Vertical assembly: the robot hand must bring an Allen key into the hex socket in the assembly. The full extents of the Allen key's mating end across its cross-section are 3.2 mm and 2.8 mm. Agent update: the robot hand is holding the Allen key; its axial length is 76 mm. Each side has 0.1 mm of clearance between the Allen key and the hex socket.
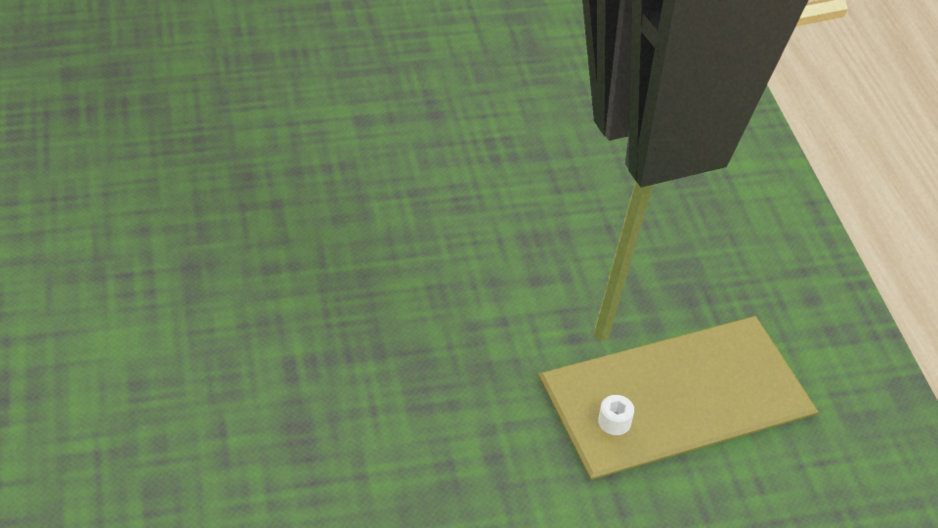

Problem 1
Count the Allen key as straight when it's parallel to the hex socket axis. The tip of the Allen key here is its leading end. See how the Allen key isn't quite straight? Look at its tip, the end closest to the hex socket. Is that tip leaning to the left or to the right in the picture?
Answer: Left

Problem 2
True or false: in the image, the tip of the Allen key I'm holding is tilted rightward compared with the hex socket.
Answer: False

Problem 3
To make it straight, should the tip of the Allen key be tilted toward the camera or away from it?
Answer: The tip should be tilted 4° toward the camera.

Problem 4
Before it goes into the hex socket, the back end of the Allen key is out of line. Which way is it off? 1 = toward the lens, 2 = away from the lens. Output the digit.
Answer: 1

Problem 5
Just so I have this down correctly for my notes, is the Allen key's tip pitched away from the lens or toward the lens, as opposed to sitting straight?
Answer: Away

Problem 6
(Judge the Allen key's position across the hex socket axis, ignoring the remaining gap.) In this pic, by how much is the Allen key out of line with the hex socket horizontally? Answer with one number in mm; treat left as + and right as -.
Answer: +5.9 mm

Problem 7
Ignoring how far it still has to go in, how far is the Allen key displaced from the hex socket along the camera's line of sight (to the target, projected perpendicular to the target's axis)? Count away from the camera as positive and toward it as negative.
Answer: -4.9 mm
